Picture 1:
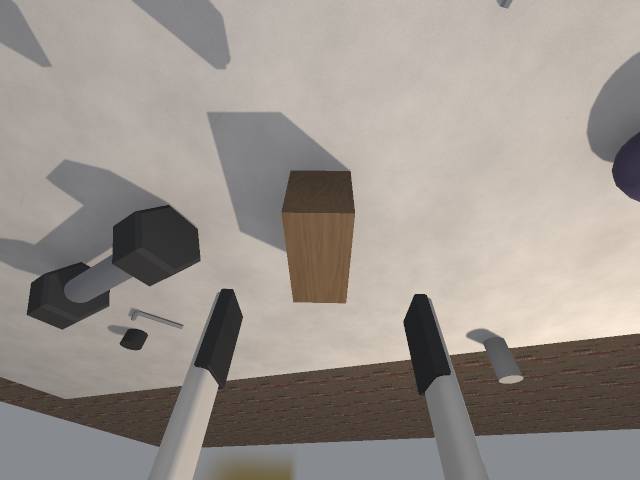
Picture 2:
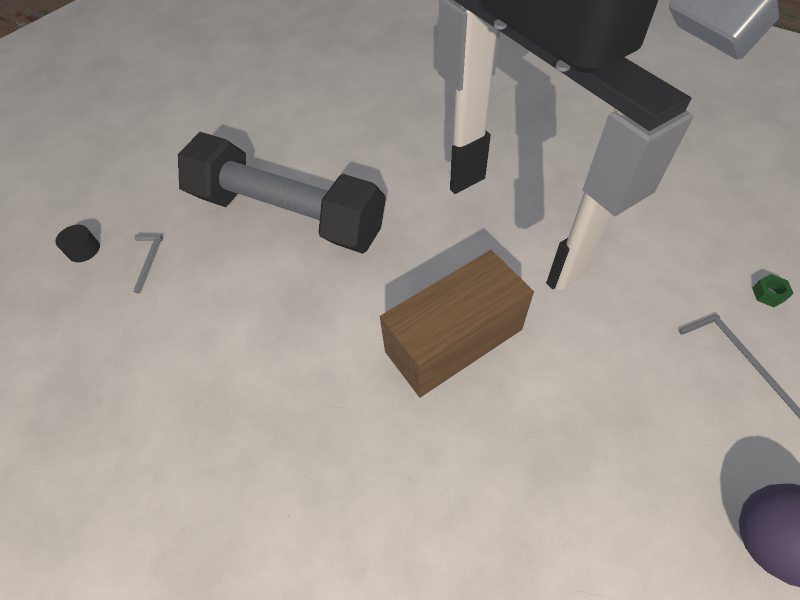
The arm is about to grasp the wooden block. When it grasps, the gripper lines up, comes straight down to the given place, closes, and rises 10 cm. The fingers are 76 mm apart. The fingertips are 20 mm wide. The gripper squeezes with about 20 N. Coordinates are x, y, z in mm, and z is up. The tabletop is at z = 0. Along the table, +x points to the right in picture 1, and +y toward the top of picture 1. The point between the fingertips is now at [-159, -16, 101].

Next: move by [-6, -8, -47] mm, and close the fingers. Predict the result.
The fingers miss it, and close on air.

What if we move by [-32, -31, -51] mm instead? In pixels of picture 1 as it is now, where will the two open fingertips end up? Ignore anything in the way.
[219, 263] and [332, 266]

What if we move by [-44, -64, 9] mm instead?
[183, 376] and [311, 380]

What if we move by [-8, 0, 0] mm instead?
[220, 303] and [389, 307]

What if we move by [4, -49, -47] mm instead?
[275, 286] and [383, 289]

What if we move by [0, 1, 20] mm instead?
[225, 345] and [419, 351]

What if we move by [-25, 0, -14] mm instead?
[196, 277] and [350, 281]
